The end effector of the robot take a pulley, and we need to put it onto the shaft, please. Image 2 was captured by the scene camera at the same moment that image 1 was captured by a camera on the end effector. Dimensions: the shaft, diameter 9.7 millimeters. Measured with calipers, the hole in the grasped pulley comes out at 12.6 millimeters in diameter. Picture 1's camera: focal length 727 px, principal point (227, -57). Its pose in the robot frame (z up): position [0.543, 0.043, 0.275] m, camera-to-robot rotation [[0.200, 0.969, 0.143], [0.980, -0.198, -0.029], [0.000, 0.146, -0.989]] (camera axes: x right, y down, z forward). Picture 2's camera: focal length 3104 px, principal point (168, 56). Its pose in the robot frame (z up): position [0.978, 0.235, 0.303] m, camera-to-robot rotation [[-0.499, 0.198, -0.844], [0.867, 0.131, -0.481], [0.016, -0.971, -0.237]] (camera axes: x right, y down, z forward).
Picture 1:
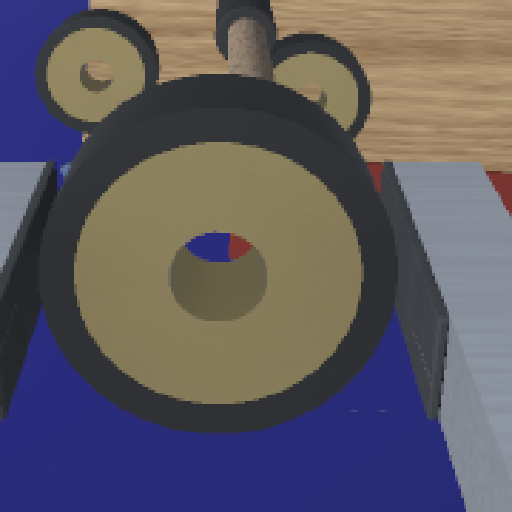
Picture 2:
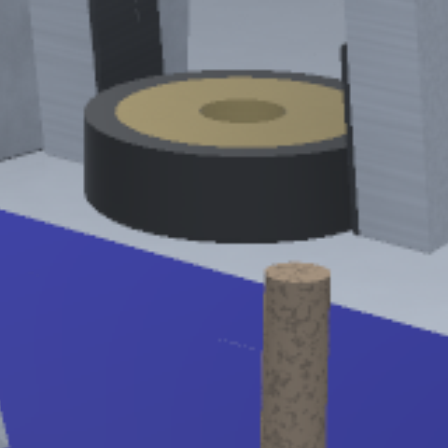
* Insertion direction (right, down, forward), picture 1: [0.00, -0.15, 0.99]
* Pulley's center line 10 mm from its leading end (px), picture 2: (242, 129)
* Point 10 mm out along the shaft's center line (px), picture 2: (299, 206)

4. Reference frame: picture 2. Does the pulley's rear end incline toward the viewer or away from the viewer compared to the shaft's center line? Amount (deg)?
Toward, 1 deg

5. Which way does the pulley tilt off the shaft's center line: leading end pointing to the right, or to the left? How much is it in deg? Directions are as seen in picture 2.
Right, 1 deg
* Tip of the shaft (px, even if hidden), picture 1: (257, 149)
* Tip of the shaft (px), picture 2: (297, 272)
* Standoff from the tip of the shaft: 11.6 mm
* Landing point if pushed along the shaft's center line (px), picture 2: (240, 272)
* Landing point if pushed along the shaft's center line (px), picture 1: (220, 184)
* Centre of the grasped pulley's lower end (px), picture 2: (242, 195)
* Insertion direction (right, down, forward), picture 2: [-0.02, 0.97, 0.24]
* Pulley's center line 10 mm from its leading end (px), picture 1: (218, 264)
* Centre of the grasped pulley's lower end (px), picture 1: (219, 222)

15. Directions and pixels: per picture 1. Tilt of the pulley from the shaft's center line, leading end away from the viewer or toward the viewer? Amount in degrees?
Toward, 1 deg

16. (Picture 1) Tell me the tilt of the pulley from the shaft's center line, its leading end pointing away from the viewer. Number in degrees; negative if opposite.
-1

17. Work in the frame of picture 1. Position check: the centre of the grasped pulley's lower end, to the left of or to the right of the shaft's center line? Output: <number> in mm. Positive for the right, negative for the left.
-6.1

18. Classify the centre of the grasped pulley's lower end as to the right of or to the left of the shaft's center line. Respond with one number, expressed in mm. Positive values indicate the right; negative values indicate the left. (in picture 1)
-6.1
